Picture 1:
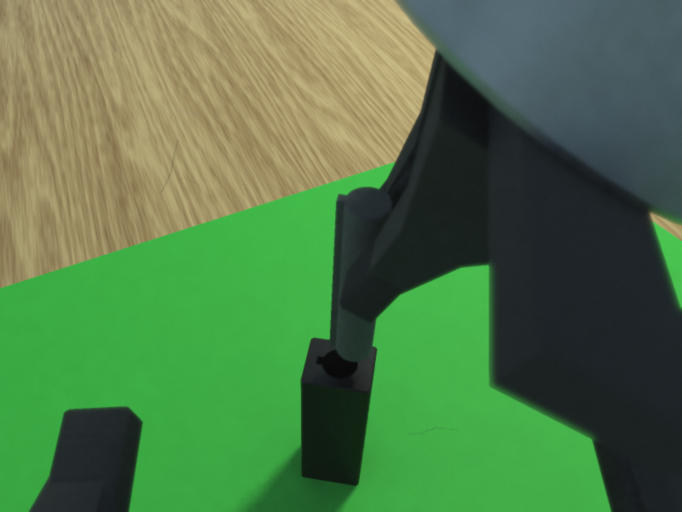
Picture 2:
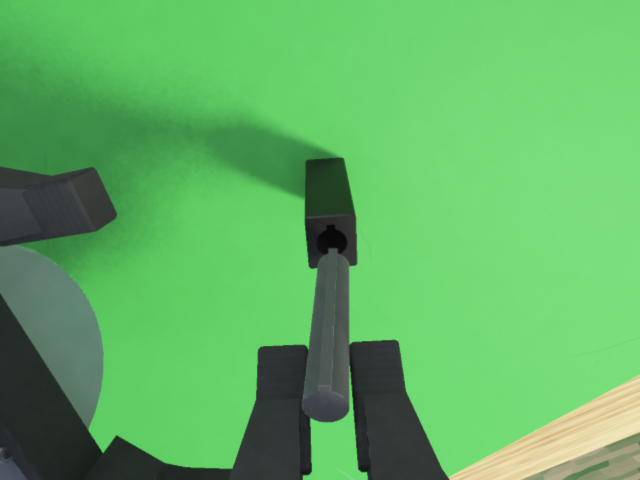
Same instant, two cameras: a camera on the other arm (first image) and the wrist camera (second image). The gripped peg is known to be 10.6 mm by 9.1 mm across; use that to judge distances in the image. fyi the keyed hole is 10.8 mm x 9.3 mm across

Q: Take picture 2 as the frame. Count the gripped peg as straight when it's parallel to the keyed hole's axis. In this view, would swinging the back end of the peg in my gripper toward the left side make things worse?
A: Yes

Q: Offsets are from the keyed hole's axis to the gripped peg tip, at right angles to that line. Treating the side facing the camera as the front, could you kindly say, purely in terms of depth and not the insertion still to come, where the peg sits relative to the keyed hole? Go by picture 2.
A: Behind it

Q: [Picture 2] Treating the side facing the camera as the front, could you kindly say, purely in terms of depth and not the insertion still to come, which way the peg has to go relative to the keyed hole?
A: Toward the front
